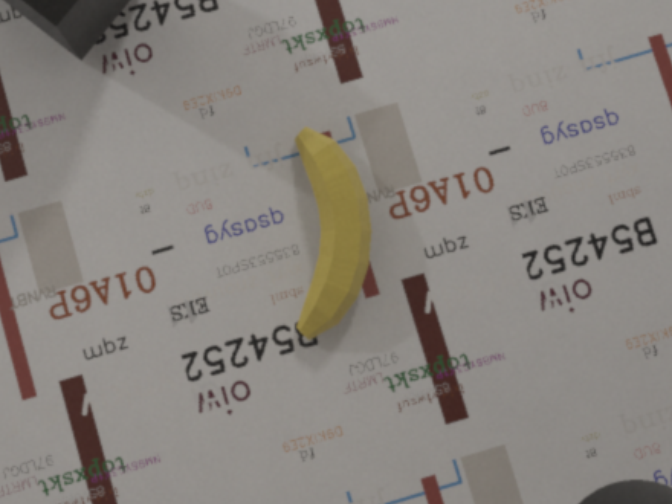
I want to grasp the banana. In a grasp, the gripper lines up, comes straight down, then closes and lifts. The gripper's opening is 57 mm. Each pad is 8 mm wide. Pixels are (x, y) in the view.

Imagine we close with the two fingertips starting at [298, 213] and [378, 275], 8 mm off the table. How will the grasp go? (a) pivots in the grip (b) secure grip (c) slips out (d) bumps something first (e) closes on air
b
